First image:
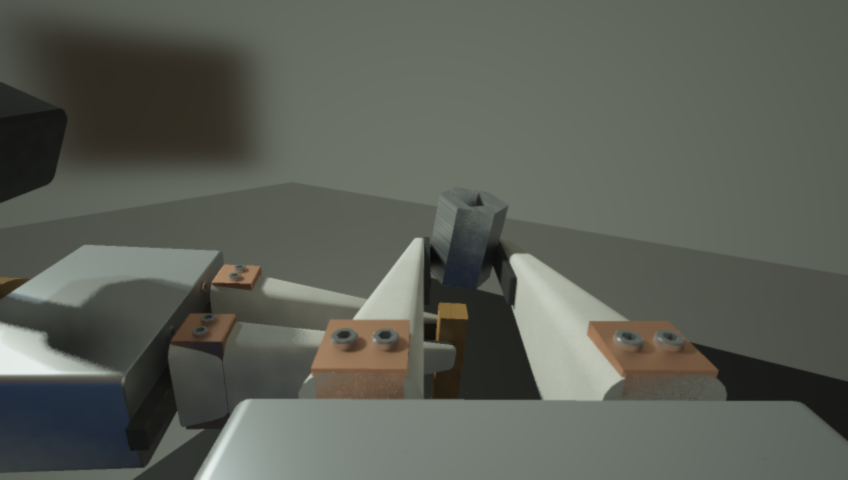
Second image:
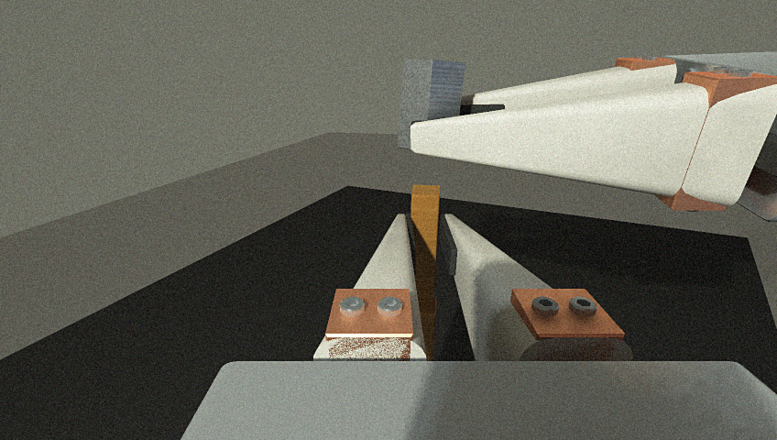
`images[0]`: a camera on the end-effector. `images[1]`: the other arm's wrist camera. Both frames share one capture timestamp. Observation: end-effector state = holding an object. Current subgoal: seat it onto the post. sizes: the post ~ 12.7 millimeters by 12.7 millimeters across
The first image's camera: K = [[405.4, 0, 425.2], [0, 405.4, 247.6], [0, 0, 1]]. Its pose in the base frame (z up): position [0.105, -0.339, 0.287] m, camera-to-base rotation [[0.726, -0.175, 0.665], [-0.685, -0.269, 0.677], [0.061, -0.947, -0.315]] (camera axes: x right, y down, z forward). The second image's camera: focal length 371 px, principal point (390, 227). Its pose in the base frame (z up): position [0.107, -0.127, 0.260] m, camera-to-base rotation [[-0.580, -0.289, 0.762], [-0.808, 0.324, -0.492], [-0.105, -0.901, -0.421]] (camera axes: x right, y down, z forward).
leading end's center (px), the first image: (458, 272)
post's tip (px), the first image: (453, 310)
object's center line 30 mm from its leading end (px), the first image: (472, 209)
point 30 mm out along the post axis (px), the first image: (459, 250)
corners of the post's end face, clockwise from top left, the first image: (438, 302), (465, 304), (468, 319), (439, 317)
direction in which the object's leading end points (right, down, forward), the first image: [-0.15, 0.88, 0.46]
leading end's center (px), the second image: (427, 147)
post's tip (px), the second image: (425, 189)
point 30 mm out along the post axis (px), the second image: (428, 122)
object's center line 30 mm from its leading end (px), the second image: (434, 73)
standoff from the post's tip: 19.3 mm
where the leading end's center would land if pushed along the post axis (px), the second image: (425, 189)
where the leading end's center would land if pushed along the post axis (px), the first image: (454, 310)
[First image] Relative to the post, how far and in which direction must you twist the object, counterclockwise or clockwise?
Twist it 27.3° clockwise.
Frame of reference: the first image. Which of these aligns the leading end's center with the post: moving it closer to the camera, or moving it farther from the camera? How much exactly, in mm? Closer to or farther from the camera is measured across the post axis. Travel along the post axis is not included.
closer, 0.3 mm
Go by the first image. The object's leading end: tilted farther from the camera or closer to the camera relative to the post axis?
farther
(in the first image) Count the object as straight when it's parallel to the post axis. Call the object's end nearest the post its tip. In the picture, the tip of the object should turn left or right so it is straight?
right
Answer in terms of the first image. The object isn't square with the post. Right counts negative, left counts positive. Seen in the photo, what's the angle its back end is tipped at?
-5.6°
